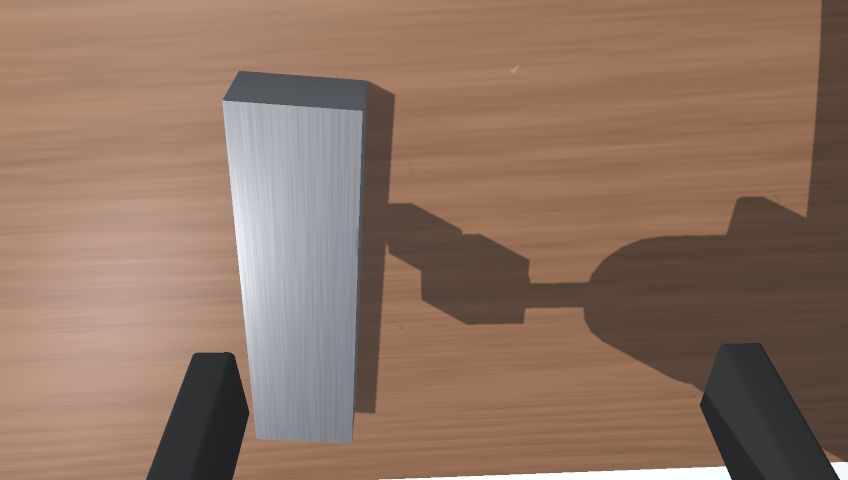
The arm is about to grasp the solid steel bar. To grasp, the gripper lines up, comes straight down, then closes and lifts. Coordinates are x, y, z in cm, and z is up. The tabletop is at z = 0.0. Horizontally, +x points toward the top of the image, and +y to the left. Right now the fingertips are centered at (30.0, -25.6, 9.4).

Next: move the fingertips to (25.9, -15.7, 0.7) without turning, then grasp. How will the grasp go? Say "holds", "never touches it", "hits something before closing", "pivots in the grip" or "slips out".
hits something before closing

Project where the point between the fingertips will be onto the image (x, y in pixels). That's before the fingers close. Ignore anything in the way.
(176, 275)

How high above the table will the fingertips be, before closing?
0.7 cm
